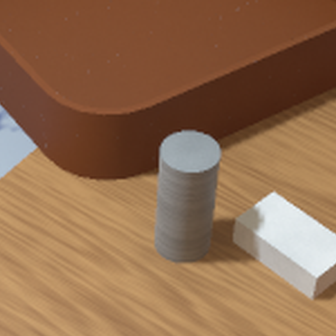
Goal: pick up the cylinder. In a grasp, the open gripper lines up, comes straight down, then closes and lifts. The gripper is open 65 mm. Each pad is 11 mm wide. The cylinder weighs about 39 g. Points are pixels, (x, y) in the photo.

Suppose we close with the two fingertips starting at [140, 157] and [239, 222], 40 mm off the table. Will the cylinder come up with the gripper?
Yes.
